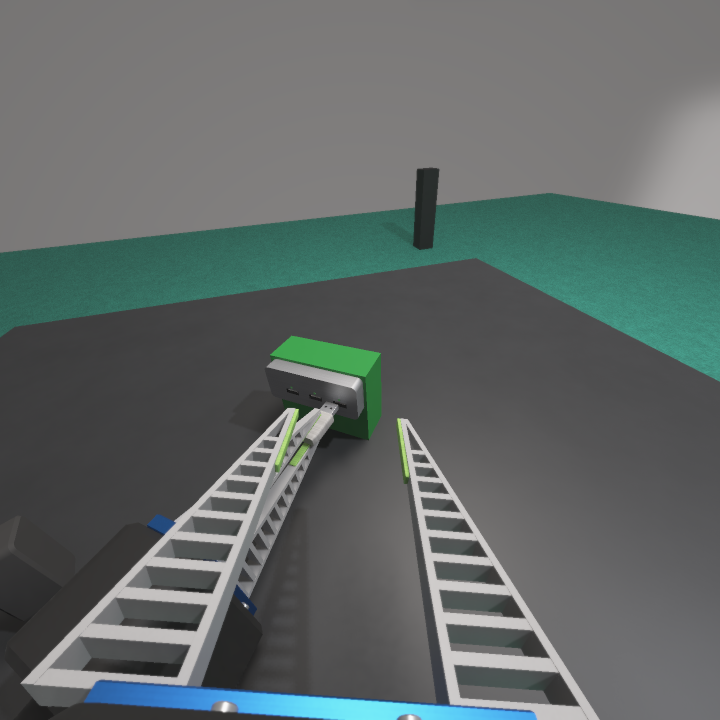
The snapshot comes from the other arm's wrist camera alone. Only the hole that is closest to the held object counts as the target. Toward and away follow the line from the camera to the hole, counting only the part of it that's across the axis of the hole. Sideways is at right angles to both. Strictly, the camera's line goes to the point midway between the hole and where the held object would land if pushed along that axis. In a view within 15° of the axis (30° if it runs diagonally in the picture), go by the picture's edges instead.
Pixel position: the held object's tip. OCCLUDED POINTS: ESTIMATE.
(332, 404)
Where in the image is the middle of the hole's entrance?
(339, 404)
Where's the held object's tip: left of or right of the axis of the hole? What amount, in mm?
5 mm left
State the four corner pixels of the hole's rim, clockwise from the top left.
(332, 400), (346, 404), (346, 408), (333, 404)
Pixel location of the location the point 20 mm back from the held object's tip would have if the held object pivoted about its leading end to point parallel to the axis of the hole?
(320, 421)
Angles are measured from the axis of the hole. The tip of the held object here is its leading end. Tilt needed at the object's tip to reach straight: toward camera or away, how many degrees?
Away, 5°
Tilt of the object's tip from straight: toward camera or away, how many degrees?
Toward, 5°
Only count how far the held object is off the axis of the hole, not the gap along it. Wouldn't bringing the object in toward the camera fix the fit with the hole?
Yes
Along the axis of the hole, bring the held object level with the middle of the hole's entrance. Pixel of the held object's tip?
(334, 402)
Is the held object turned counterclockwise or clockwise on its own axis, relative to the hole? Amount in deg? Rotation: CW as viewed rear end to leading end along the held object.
4 deg counterclockwise
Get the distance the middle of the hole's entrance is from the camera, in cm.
25.4 cm
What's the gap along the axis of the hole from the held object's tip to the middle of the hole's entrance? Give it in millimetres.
2 mm
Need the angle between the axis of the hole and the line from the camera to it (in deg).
52
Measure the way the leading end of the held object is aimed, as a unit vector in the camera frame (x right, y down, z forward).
[0.47, -0.58, 0.66]
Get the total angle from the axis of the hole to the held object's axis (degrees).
6
